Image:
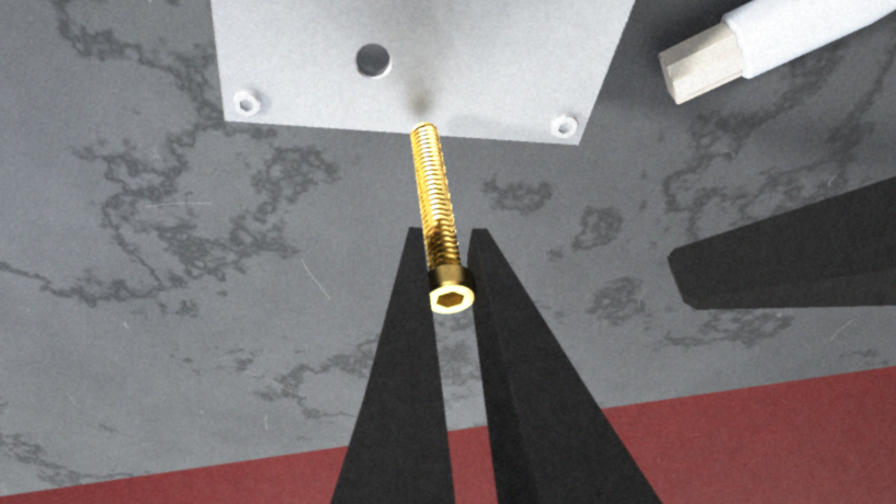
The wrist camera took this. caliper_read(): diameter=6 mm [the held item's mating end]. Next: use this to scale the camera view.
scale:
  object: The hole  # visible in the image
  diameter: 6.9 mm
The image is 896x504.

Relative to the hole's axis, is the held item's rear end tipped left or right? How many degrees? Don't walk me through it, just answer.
Right, 2°

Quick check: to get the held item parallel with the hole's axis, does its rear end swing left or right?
Left

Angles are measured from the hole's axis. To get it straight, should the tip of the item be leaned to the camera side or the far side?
Lean it 8° to the far side.

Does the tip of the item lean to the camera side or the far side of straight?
It leans to the camera side, by 8°.

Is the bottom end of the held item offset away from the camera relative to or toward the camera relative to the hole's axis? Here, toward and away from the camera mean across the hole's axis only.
Away

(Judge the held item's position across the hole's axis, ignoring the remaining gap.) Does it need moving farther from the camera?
No.

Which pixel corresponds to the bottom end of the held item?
[424, 132]

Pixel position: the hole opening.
[373, 61]

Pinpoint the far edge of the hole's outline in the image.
[374, 77]

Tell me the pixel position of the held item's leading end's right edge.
[437, 131]

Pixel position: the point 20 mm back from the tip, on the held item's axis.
[434, 200]

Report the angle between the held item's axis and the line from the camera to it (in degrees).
40°

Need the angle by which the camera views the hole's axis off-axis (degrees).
26°

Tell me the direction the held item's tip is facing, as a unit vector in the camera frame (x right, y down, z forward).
[-0.05, -0.81, 0.59]

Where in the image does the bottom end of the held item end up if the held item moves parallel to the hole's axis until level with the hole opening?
[422, 119]
